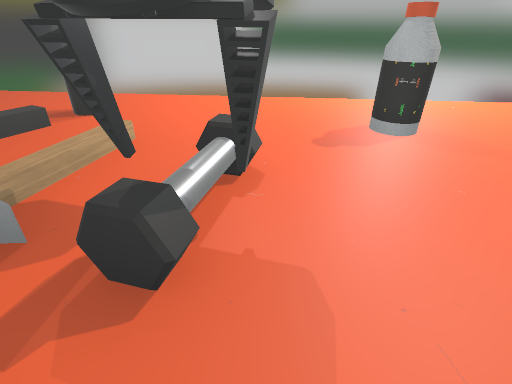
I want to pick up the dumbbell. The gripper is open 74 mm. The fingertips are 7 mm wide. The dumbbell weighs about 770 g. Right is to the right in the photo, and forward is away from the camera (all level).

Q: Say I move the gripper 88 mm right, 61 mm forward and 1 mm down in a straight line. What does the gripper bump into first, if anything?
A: The dumbbell
